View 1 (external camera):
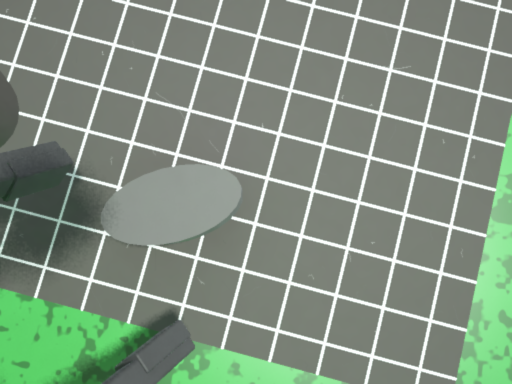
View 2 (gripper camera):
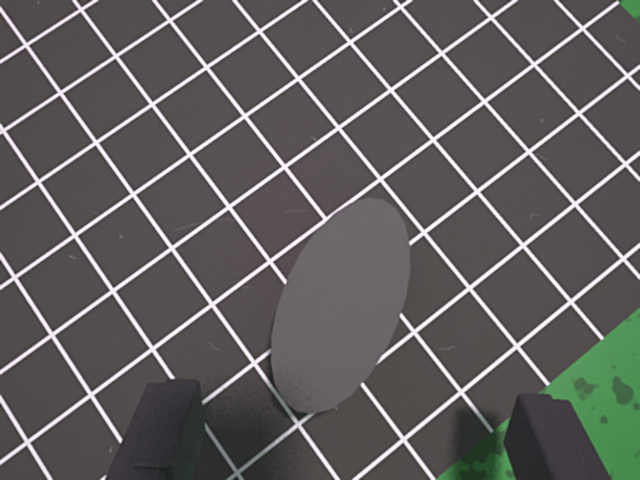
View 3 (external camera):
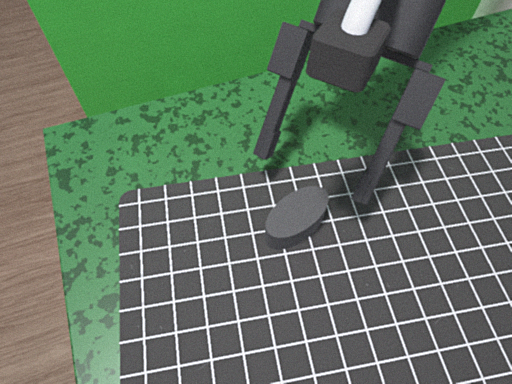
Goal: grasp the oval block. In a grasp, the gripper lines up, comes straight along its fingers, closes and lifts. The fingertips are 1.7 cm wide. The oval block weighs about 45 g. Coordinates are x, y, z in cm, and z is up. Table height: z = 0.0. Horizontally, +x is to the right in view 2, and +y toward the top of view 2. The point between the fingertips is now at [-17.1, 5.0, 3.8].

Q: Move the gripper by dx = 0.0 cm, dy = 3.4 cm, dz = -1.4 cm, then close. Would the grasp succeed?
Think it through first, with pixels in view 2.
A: Open fingertips: [219, 282] and [485, 293]
Their height above the table: 2.4 cm
Way in: clear.
The fingers overlap it by 1.0 cm from their tips.
Width at the pads: 3.8 cm
Once gripped, the pads press on it about 10° from head-on.
Weight: about 45 g
Center of mass: [340, 303]
The pads can hold that.
Answer: Yes

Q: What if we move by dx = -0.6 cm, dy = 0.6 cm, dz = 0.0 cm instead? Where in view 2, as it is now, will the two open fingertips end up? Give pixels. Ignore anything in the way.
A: [180, 383] and [483, 396]

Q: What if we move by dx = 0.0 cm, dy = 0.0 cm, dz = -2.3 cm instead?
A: [220, 394] and [481, 405]

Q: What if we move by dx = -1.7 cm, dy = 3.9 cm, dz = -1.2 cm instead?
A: [162, 268] and [430, 279]

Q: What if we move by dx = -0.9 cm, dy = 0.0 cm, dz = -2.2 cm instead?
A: [189, 395] and [453, 406]

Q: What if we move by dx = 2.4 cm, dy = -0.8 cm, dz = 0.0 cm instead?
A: [292, 436] and [602, 449]
